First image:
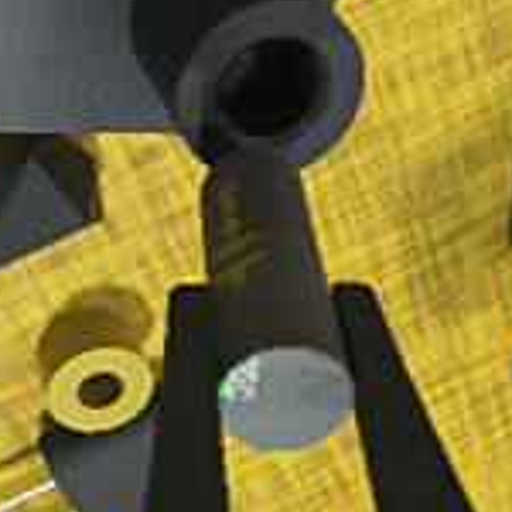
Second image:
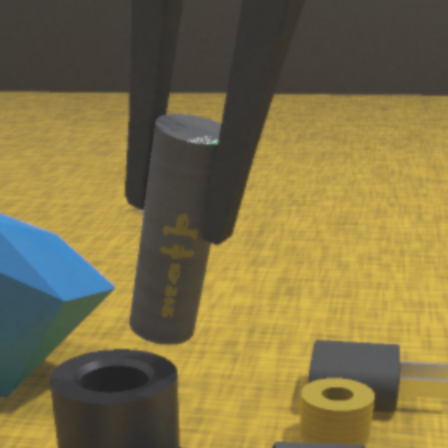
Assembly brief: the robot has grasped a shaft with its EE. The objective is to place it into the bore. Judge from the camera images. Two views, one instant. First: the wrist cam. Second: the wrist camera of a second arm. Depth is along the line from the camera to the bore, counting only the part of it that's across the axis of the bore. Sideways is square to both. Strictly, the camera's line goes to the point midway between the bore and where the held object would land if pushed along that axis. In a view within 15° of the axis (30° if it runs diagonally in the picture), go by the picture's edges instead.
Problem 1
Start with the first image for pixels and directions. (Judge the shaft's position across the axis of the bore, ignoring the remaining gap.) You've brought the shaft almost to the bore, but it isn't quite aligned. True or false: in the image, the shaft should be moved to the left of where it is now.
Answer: False

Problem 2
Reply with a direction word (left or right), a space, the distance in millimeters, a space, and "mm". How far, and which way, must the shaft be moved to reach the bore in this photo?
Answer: right 11 mm

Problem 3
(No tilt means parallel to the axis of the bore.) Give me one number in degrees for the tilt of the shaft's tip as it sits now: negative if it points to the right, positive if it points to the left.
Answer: -11°

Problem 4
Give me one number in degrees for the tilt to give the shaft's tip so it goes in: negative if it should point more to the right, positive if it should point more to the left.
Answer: +11°

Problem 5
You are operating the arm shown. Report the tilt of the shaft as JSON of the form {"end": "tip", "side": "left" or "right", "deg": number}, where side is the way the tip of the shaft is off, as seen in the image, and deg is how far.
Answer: {"end": "tip", "side": "right", "deg": 11}

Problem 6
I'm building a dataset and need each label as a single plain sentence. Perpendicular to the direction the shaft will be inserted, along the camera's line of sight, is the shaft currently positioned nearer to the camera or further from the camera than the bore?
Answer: It is positioned further from the camera.

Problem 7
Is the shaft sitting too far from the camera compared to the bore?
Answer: Yes

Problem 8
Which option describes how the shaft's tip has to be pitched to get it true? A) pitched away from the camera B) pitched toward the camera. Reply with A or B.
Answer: B

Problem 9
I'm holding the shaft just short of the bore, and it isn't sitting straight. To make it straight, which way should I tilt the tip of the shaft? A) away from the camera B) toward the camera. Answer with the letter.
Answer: B

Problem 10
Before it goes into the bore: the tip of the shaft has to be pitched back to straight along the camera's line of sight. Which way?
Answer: Toward the lens
